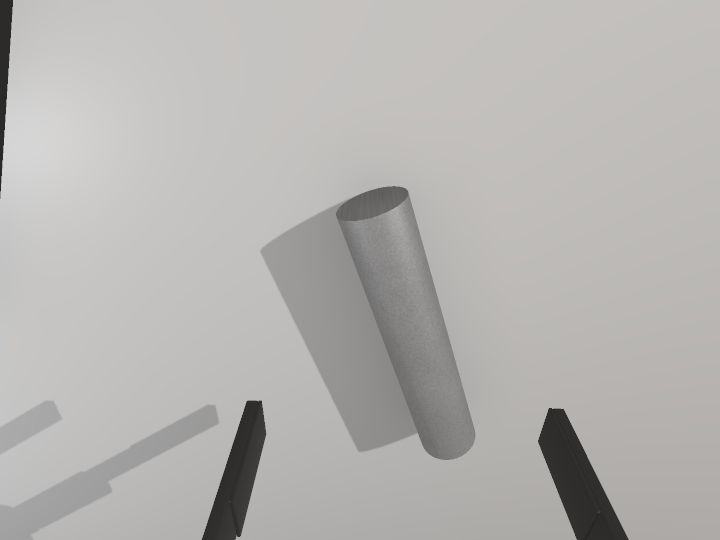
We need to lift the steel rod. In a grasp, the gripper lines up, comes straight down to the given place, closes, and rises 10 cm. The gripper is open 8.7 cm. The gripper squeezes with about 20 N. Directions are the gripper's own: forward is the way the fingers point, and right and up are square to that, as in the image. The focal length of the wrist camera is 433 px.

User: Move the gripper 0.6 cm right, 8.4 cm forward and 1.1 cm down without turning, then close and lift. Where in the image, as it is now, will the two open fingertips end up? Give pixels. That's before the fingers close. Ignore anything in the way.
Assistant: (314, 298) and (490, 302)

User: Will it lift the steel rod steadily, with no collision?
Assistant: No

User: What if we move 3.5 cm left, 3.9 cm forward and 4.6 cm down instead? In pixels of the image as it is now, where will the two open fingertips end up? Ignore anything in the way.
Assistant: (212, 417) and (408, 423)

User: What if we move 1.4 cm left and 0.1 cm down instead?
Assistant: (220, 418) and (497, 425)

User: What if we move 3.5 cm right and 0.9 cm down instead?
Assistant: (375, 439) and (646, 447)

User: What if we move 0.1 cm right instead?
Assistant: (268, 417) and (546, 424)
